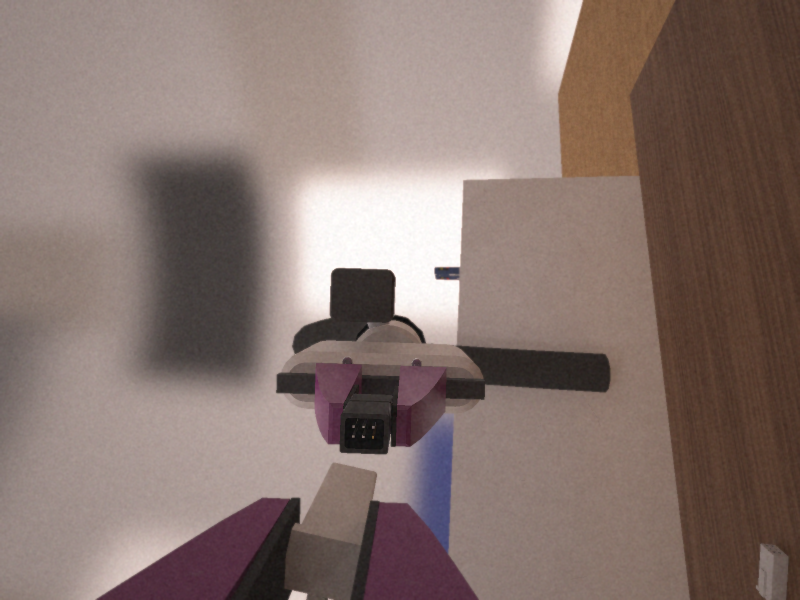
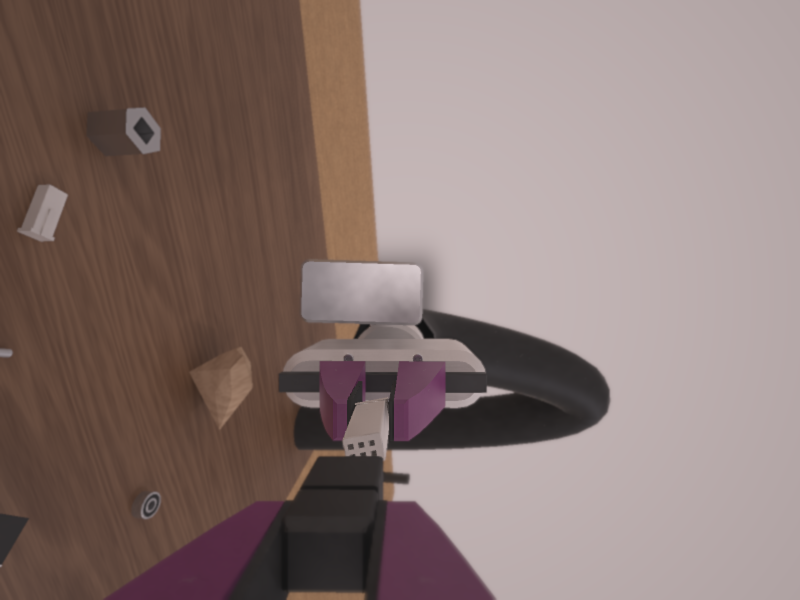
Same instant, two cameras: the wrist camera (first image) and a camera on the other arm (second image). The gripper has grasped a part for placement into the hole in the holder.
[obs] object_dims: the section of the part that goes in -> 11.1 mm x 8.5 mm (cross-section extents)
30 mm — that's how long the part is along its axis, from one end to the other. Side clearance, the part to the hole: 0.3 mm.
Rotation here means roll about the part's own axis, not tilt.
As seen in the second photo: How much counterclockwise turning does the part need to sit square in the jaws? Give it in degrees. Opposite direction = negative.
-11

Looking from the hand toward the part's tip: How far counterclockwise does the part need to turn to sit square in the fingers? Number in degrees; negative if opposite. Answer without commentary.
+11

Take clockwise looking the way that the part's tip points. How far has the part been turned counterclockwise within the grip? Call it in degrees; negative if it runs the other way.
-11

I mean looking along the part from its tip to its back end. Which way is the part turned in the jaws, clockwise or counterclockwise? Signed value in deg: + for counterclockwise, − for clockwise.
+11
